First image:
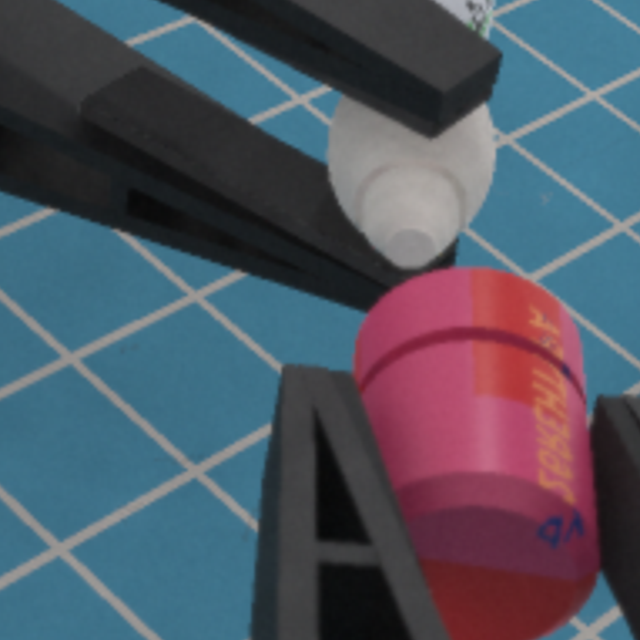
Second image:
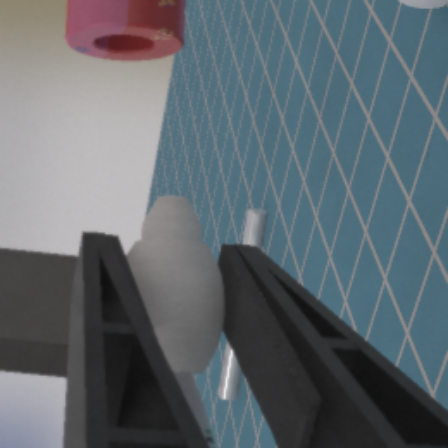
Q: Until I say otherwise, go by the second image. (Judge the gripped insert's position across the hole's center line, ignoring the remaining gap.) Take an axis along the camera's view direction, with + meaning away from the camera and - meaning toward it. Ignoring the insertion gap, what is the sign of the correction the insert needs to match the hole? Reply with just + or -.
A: +
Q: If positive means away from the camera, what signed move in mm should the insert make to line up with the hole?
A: +1 mm
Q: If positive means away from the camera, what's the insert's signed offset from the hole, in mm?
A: -1 mm
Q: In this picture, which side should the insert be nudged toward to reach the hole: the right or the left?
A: It should be nudged toward the left.
